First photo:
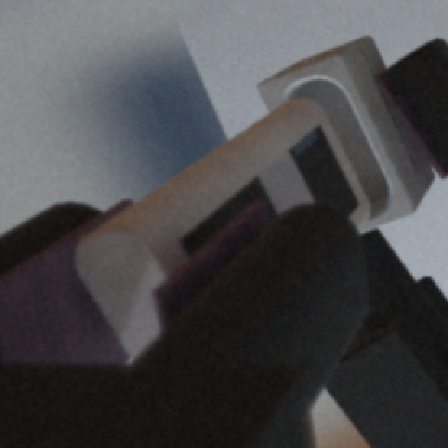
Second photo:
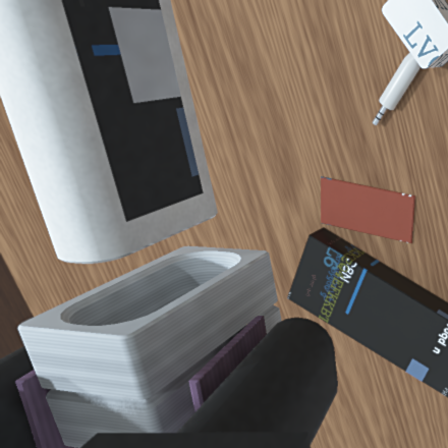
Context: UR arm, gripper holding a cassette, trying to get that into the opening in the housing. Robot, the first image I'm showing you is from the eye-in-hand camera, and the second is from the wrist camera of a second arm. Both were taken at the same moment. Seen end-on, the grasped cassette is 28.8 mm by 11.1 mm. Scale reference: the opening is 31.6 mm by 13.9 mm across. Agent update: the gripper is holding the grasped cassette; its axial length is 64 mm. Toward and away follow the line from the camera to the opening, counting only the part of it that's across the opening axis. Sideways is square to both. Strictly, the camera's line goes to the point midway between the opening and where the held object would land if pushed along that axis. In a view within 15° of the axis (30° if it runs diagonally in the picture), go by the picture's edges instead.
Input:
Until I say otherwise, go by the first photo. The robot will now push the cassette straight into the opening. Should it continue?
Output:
Yes. It's lined up and straight, so slide it straight in.

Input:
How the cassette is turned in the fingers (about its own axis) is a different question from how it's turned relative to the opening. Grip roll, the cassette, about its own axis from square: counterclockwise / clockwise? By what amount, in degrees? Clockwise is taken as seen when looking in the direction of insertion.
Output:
Counterclockwise, 20°

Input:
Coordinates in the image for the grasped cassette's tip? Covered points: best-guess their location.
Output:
[323, 165]

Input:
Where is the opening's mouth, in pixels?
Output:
[337, 151]

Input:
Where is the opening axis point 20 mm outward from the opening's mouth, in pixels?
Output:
[303, 184]

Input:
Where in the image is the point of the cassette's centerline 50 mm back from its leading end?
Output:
[207, 278]

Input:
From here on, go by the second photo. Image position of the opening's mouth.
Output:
[160, 282]

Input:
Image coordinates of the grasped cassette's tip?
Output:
[147, 234]

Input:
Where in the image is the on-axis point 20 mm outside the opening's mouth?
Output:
[129, 168]

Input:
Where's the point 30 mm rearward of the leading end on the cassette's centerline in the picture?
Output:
[92, 39]

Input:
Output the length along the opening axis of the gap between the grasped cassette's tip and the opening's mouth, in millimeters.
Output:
9.0 mm

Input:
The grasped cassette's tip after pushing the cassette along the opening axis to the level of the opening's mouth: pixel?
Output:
[160, 283]

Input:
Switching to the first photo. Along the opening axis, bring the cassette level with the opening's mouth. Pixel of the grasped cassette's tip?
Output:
[337, 151]
